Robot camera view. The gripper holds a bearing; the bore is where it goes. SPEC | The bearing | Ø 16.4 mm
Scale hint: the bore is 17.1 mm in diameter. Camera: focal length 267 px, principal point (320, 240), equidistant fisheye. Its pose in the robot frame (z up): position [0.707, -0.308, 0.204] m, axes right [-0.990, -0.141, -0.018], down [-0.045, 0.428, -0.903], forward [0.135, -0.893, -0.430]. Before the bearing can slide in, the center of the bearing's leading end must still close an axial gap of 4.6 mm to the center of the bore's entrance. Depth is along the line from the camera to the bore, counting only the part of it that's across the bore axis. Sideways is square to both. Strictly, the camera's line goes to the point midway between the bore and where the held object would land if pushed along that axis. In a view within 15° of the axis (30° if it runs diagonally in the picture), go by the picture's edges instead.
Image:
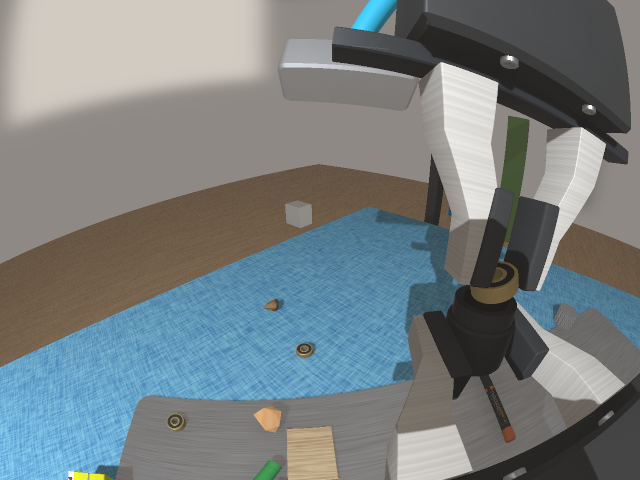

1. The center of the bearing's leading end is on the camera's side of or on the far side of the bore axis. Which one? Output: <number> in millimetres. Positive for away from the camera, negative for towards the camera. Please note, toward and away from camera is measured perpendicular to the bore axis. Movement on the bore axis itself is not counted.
-0.4
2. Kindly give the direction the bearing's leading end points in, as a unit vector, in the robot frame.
[-0.38, 0.09, -0.92]
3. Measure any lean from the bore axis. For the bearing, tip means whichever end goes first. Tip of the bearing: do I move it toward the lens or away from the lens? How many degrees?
Toward the lens, 14°
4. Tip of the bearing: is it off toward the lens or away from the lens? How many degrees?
Away from the lens, 14°
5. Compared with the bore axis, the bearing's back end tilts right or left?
Left
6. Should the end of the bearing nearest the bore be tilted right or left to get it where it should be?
left
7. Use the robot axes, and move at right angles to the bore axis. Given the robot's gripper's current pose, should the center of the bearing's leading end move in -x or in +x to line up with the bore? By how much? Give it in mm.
1.4 mm +x
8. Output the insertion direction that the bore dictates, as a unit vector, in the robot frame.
[-0.03, 0.15, -0.99]
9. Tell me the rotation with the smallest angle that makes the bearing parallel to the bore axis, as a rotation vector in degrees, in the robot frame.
[3, -20, -3]
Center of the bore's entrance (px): (486, 298)
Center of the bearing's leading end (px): (494, 287)
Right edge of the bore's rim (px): (510, 303)
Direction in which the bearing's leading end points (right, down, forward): [0.38, 0.89, 0.26]
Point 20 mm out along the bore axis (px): (497, 239)
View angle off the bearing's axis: 54°
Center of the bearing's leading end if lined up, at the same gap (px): (489, 286)
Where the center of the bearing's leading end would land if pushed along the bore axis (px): (491, 300)
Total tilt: 21°
